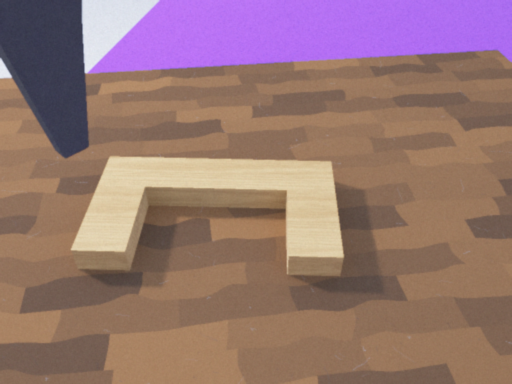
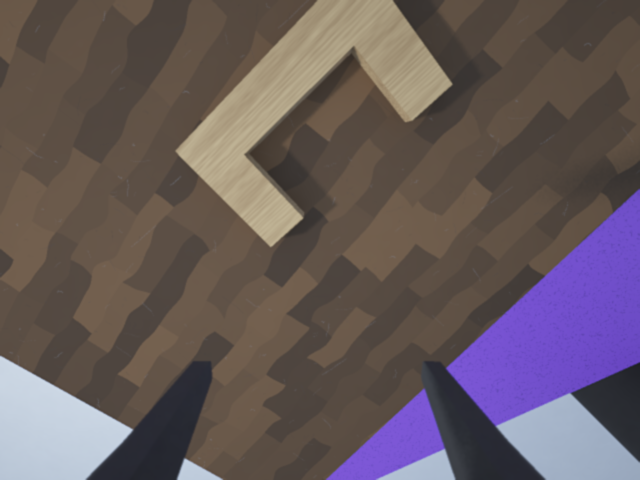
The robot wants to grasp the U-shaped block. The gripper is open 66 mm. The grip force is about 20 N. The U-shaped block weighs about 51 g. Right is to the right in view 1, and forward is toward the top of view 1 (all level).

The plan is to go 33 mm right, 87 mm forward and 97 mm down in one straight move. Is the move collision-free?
Yes
